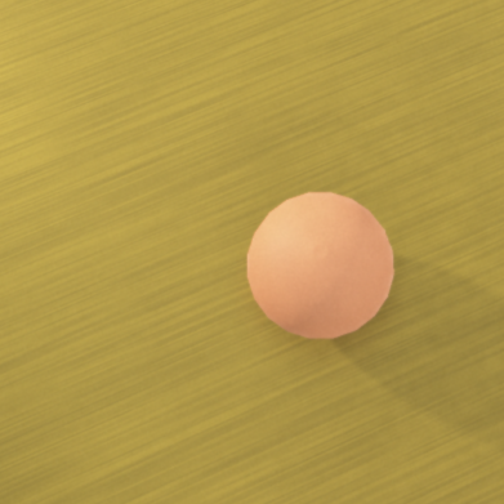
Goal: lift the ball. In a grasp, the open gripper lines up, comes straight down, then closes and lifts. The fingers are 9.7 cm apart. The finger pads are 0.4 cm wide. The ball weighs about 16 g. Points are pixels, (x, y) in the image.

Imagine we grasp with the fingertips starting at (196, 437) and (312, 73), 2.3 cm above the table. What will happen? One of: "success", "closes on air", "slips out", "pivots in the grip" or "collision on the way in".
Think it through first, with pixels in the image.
Way in: clear.
The fingers overlap it by 0.7 cm from their tips.
They meet a corner or a slope.
That's too steep for friction to hold.
Answer: slips out
